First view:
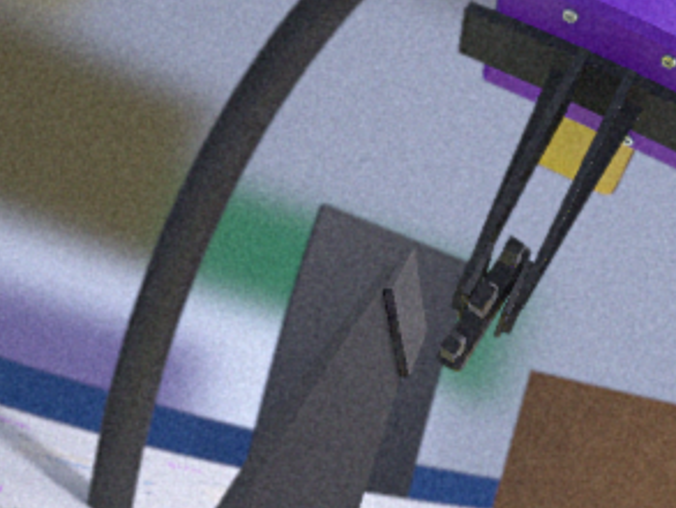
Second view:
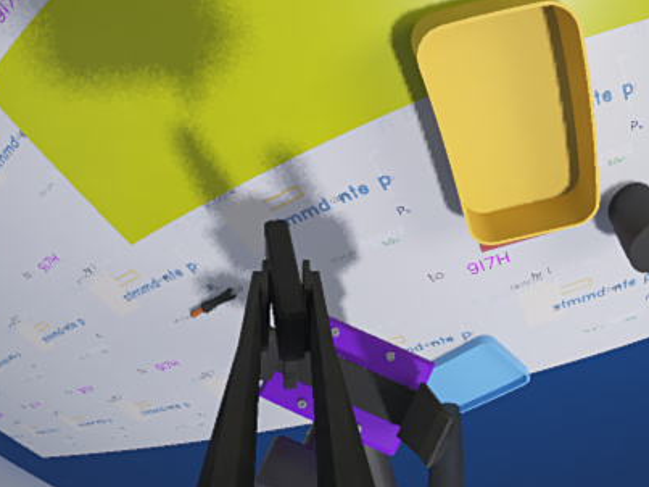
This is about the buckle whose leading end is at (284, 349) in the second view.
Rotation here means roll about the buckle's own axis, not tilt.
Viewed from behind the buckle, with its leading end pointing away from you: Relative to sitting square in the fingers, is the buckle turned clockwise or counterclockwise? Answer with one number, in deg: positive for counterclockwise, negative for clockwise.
7
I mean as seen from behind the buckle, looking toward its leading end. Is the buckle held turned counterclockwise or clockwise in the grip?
Counterclockwise
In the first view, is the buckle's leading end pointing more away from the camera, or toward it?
Toward
